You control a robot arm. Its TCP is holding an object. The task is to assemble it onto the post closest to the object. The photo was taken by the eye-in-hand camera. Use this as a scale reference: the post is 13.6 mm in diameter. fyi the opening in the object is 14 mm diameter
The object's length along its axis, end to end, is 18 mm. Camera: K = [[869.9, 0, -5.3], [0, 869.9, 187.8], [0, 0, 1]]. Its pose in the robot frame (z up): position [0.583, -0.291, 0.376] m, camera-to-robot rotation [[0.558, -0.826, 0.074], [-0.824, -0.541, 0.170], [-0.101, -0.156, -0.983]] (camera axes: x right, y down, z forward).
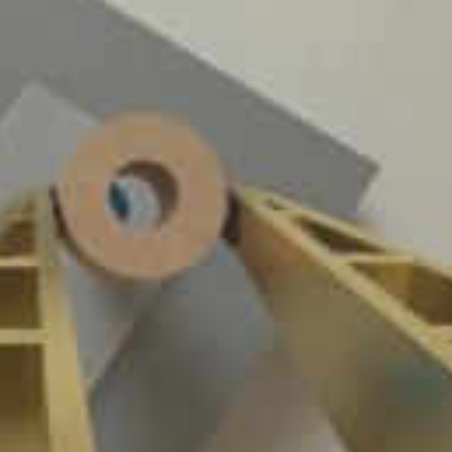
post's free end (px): [99, 208]
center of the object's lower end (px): [126, 207]
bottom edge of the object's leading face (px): [128, 282]
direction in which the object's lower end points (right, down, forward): [-0.03, 0.16, 0.99]
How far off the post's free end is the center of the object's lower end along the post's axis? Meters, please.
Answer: Can't tell exactly when looking along the axis: roughly 0.0000 to 0.0210 m. A look from the side would help.
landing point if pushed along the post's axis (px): [125, 212]
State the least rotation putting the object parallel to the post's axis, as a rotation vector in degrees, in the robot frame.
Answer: [-6, -4, 0]
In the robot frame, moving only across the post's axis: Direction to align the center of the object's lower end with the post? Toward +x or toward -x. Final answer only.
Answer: -x
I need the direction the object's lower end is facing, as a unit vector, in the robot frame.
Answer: [-0.07, 0.11, -0.99]
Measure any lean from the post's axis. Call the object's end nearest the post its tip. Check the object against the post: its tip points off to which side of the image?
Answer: Left
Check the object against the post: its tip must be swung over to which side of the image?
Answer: Right
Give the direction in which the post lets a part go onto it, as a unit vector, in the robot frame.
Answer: [0.00, 0.00, -1.00]
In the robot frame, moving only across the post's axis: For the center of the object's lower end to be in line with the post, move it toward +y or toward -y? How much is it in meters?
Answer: 0.0053 m +y
